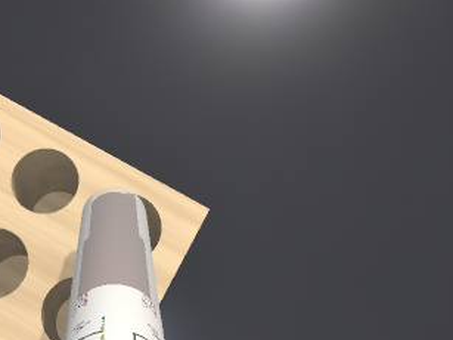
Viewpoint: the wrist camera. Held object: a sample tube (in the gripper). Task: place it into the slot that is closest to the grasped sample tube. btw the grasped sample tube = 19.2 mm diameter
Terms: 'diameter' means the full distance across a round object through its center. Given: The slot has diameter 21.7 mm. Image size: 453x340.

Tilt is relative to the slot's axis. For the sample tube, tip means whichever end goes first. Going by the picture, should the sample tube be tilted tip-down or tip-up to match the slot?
tip-down
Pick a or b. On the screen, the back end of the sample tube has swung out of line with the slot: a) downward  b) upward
a
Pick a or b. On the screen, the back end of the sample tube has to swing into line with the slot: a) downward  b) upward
b
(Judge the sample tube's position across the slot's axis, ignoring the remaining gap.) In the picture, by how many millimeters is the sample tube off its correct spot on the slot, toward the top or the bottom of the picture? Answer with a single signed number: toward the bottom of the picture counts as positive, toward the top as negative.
-1.7 mm
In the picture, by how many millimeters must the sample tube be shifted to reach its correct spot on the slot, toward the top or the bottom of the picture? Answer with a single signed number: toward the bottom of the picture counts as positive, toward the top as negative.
+1.7 mm
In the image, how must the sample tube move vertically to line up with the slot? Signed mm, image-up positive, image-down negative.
-1.7 mm
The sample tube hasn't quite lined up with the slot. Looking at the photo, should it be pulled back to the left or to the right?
It should be pulled back to the right.
